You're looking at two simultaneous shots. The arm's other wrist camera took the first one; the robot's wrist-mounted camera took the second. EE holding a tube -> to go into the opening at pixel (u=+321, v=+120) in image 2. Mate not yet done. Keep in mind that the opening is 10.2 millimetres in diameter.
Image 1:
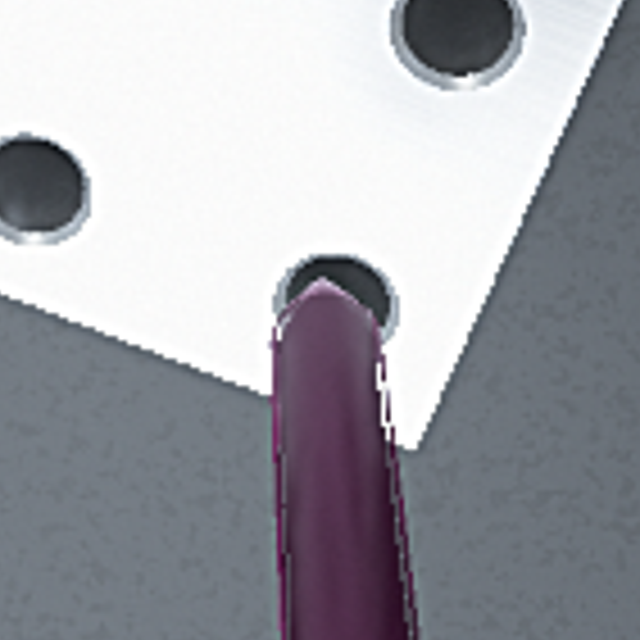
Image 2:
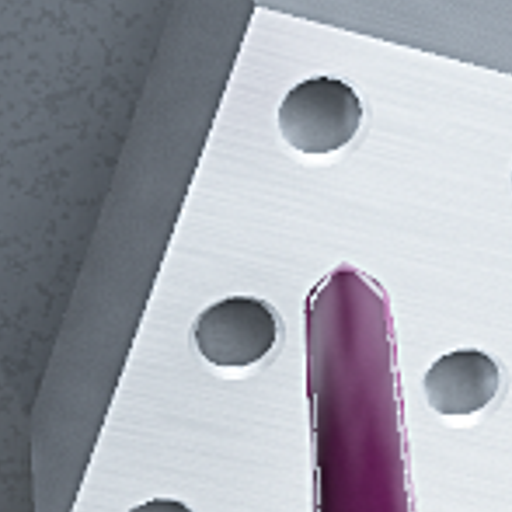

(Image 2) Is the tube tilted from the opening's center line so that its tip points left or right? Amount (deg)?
right, 8 degrees
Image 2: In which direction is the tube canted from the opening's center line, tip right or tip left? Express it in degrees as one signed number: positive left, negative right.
-8
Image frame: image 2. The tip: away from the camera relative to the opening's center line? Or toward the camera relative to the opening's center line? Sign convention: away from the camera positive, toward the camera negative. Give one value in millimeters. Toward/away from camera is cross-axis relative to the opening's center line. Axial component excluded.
10
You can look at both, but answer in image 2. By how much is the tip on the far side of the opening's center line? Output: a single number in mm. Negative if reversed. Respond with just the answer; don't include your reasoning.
10
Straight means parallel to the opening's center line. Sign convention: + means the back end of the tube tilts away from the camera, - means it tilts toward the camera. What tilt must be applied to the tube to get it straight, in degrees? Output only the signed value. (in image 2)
+4
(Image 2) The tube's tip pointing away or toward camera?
away
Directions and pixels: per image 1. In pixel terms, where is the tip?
(321, 291)
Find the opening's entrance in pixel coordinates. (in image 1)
(336, 308)
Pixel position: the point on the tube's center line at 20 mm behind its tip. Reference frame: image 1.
(332, 416)
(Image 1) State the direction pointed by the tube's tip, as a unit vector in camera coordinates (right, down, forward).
[0.00, -0.40, 0.92]
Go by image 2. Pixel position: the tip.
(344, 270)
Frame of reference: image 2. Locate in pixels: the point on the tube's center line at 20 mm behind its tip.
(352, 366)
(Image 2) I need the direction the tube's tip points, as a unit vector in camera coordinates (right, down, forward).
[0.00, -0.40, 0.92]
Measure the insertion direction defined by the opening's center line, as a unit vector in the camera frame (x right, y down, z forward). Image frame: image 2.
[-0.15, -0.40, 0.90]
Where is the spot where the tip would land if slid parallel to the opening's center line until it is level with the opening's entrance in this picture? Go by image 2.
(318, 201)
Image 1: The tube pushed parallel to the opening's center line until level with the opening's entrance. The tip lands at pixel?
(340, 205)
